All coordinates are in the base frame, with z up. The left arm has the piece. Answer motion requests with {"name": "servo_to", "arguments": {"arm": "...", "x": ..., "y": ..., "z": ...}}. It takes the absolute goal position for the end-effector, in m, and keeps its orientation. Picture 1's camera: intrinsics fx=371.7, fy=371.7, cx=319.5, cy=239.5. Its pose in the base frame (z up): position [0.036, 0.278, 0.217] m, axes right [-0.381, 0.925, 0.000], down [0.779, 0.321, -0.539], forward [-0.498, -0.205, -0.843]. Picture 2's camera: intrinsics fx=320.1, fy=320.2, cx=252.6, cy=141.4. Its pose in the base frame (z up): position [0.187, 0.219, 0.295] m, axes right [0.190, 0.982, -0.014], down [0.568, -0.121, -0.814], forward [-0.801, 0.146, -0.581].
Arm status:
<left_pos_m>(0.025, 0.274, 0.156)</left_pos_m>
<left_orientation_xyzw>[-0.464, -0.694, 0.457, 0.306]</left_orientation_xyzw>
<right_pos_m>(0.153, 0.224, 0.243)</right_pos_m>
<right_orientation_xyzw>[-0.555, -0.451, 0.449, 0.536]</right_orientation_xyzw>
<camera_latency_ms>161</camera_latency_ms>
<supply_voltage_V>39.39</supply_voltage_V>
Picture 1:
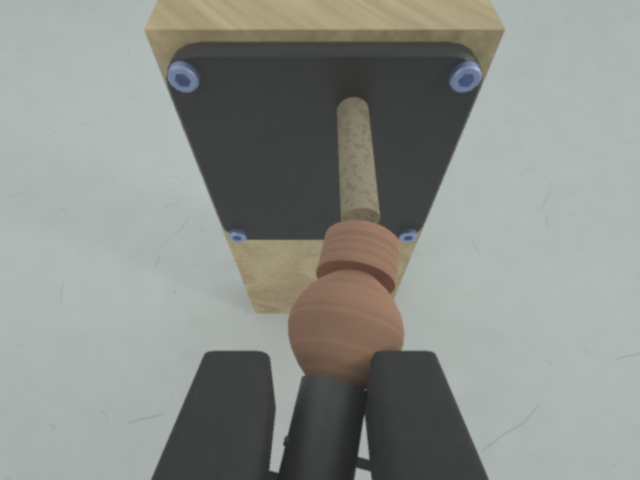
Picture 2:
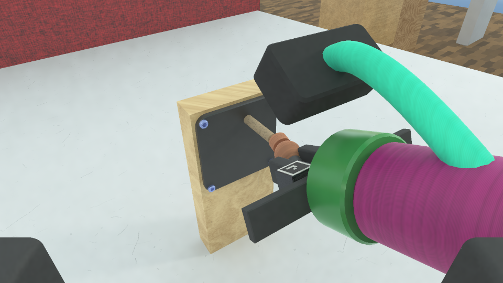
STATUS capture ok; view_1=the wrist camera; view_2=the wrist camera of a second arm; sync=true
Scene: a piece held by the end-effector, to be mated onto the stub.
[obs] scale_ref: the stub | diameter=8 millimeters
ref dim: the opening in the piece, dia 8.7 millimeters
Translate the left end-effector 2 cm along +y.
{"name": "servo_to", "arguments": {"arm": "left", "x": 0.025, "y": 0.294, "z": 0.156}}
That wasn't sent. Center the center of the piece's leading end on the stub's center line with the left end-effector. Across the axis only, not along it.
{"name": "servo_to", "arguments": {"arm": "left", "x": 0.025, "y": 0.274, "z": 0.153}}
